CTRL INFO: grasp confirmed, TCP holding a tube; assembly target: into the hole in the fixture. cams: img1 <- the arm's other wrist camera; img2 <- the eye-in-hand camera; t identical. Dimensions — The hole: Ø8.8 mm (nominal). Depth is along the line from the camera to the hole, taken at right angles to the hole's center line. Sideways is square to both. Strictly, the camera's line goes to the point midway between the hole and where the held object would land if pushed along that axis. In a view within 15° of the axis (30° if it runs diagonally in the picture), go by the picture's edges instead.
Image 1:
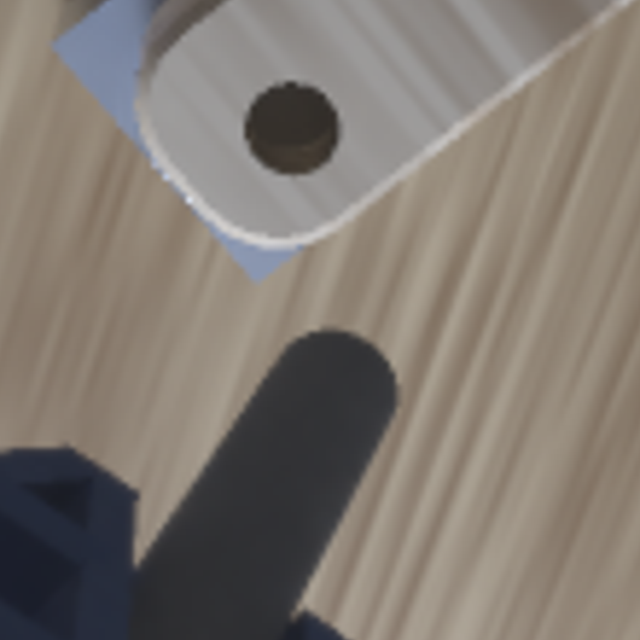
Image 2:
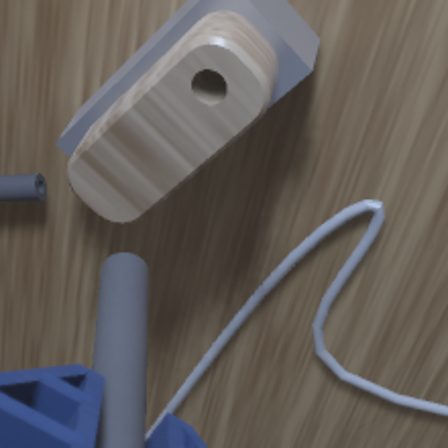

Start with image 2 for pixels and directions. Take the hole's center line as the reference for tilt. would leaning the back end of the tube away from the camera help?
yes

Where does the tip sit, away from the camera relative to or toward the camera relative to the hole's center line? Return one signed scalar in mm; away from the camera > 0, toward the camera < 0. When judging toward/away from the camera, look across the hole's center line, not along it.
+1

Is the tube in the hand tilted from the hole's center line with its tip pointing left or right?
left

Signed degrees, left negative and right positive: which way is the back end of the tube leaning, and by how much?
+11°
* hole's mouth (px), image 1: (292, 129)
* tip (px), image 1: (334, 391)
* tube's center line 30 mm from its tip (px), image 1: (226, 573)
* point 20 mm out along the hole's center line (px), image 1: (299, 184)
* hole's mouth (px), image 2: (209, 87)
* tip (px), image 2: (125, 272)
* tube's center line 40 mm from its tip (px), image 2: (115, 433)
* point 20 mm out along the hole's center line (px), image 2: (192, 125)
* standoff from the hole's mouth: 75 mm
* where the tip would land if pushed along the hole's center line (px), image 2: (207, 89)
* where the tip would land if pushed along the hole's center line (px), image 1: (298, 124)
